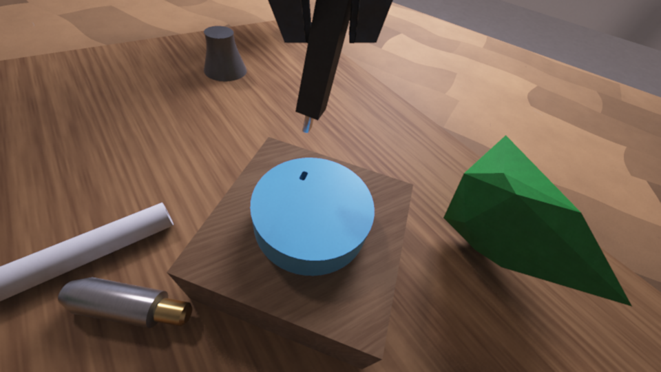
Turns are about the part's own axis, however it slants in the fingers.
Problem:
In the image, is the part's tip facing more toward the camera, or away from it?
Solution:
away
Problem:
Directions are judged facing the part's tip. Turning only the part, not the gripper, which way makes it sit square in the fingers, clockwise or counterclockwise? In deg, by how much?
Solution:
clockwise, 16.5°
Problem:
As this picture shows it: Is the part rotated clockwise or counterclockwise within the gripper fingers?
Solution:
clockwise
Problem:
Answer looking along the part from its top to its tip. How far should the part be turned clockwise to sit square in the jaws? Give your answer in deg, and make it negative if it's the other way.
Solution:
-16.5
